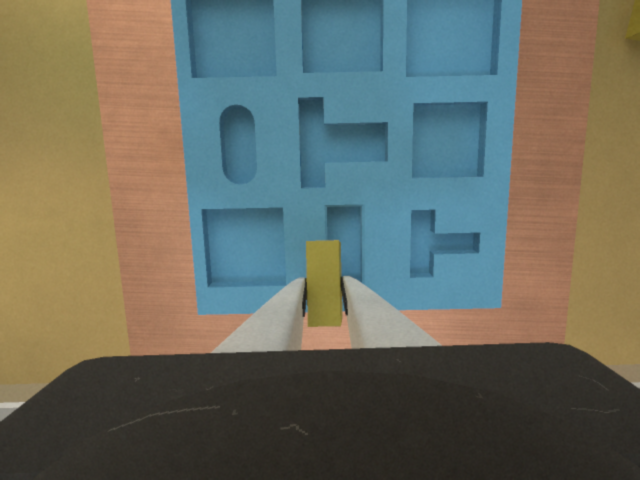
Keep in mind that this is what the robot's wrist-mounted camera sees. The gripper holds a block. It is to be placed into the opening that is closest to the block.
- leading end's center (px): (327, 280)
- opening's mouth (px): (344, 246)
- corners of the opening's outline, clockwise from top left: (326, 207), (362, 206), (362, 283), (328, 284)
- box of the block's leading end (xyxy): [312, 242, 342, 317]
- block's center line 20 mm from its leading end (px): (323, 283)
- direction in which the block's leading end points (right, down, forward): [0.08, 0.05, 1.00]
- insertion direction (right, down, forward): [-0.01, -0.19, 0.98]
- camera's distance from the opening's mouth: 17.1 cm
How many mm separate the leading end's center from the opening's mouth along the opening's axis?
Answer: Can't tell exactly from nearly end-on: roughly 0 to 15 mm. A side view would help.
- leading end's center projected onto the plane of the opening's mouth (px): (326, 274)
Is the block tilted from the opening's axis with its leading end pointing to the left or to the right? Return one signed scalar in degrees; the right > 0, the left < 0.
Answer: 4.8
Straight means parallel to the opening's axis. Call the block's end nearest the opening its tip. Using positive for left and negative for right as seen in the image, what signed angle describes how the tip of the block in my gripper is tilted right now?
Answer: -4.8°
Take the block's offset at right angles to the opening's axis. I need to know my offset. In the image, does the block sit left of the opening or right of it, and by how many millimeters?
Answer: Left of it, 8 mm
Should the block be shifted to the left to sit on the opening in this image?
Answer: No
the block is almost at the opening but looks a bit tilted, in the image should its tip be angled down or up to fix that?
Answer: its tip should be angled up.
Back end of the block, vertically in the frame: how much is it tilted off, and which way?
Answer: 14.0°, up
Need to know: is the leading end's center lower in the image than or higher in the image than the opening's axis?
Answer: lower
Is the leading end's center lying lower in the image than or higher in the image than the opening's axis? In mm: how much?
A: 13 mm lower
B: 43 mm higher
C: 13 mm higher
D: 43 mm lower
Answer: A
